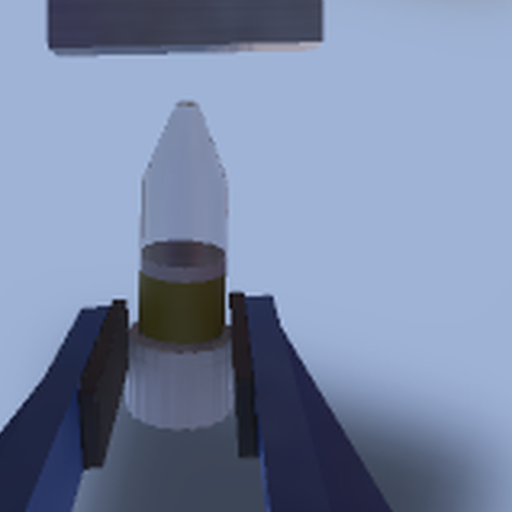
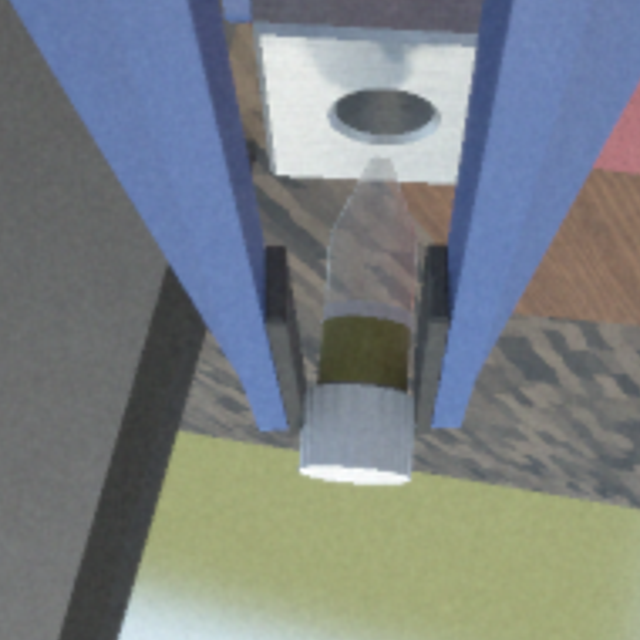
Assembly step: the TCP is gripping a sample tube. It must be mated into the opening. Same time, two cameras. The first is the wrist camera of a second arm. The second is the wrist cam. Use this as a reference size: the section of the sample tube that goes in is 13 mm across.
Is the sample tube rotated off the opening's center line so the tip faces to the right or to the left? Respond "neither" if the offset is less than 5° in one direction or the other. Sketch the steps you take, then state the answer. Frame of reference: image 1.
Tip at (187, 103)
30 mm back along its center line: (182, 299)
If it were straight, that would be at (192, 303)
The difference has a component of 10.1 px to the left
At about 6.67 px/mm, that's 10.1 / 6.67 = 1.5 mm
Its back end leans asin(1.5 / 30) = 3° that way, so its tip points to the right
Answer: neither
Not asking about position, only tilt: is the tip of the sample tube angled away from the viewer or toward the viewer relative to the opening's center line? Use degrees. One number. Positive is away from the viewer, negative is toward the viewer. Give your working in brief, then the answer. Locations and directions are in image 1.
Tip at (187, 103)
30 mm back along its center line: (182, 299)
If it were straight, that would be at (192, 303)
The difference has a component of 3.9 px away from the viewer
At about 2.0 px/mm, that's 3.9 / 2.0 = 2.0 mm
Its back end leans asin(2.0 / 30) = 4° that way, so its tip points toward the viewer
Answer: -4
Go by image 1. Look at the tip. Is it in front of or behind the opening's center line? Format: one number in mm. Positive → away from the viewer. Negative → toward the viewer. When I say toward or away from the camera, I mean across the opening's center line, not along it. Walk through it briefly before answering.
Image 1: tip at (187, 103), opening at (188, 43)
Image 2: tip at (380, 161), opening at (384, 118)
Let g be the gap along the axis, d the offset away from image 1's camera, and s the offset to the right in image 1
s ≈ -0.4 mm
In image 1 it looks 8.9 mm out along the axis: 1.0 g - 0.07 d = 8.9
In image 2 it looks 6.0 mm out along the axis: 0.88 g + 0.47 d + 0.01 s = 6.0
Solving: g = 8.7 mm, d = -3.4 mm
Answer: -3.4
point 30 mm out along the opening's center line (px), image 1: (193, 240)
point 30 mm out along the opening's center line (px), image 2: (378, 309)
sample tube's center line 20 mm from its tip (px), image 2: (369, 294)
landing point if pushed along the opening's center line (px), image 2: (382, 106)
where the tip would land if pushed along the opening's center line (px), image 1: (186, 44)
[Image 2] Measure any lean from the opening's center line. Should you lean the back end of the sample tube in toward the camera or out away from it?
toward
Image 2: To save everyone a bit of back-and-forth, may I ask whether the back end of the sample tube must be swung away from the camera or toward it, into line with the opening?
Toward
